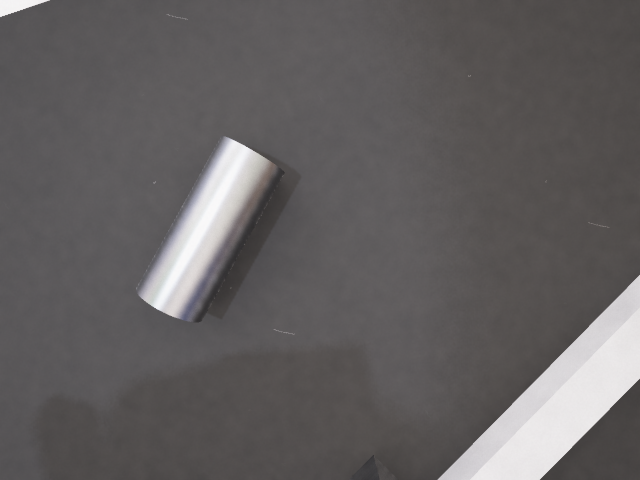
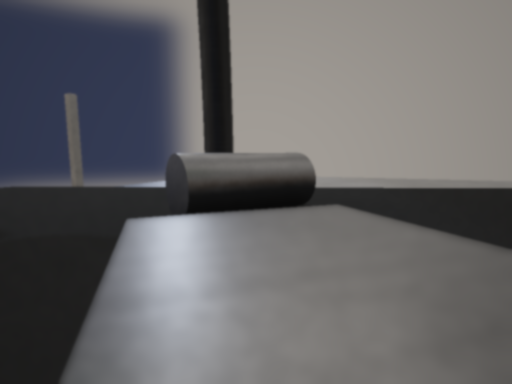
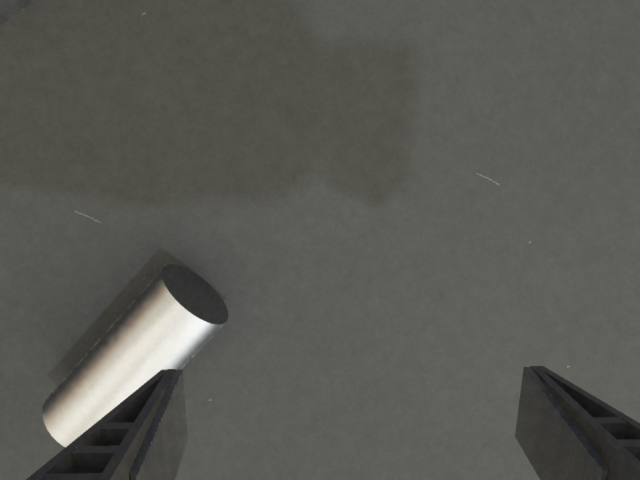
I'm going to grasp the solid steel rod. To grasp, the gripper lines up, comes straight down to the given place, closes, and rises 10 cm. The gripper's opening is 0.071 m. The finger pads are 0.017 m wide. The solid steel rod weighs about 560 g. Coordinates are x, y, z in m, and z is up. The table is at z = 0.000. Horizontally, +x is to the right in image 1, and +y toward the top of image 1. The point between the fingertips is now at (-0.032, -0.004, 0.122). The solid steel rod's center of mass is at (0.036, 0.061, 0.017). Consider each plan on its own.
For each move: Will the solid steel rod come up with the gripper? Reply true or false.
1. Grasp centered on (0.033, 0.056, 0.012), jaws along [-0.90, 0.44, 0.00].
true
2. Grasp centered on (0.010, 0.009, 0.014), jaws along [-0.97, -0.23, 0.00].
false
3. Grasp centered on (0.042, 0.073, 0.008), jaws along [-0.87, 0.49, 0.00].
true
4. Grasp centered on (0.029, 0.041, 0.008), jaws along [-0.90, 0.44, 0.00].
true
